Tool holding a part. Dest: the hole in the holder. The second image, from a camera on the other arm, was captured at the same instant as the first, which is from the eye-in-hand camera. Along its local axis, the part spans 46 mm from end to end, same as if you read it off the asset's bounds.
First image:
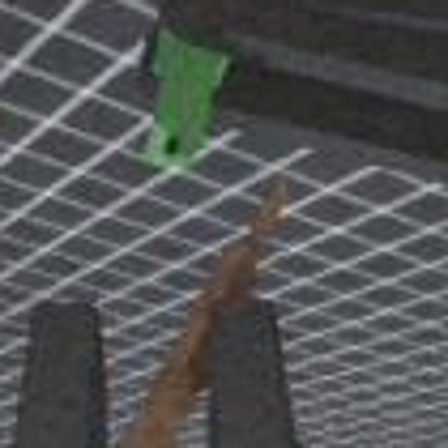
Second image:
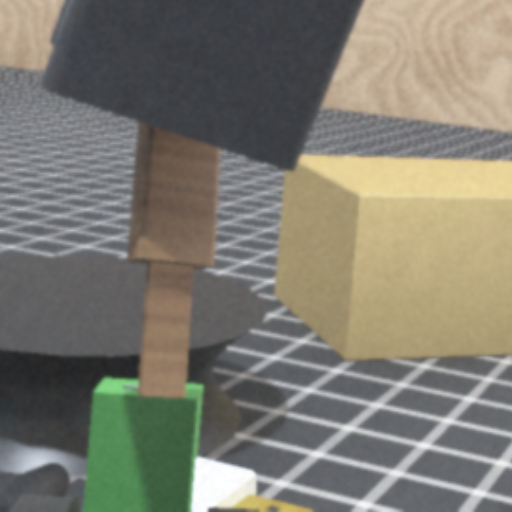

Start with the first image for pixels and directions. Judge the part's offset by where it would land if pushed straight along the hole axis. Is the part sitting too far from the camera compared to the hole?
No
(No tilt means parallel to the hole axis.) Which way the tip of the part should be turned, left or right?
It should be turned to the left.
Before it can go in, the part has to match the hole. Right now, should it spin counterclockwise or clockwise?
clockwise
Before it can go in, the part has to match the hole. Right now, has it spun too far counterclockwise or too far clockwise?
counterclockwise
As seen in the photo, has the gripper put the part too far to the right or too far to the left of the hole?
It has put it too far to the right.
